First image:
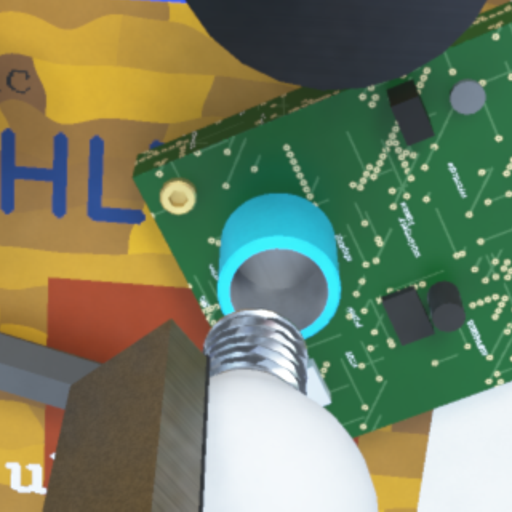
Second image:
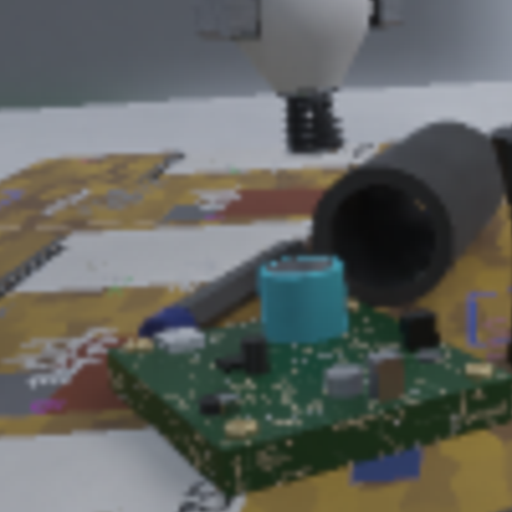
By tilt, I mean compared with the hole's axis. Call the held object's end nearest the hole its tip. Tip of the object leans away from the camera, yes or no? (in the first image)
No
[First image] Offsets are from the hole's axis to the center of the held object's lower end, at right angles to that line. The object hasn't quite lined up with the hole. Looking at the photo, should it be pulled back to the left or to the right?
It should be pulled back to the right.
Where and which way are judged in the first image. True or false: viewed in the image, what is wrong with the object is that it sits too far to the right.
False
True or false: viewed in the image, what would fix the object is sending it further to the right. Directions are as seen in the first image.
True
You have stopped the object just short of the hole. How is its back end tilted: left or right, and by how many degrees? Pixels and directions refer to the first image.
Left, 3.6°
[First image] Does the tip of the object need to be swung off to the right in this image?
No.
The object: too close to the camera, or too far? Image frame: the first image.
Too close
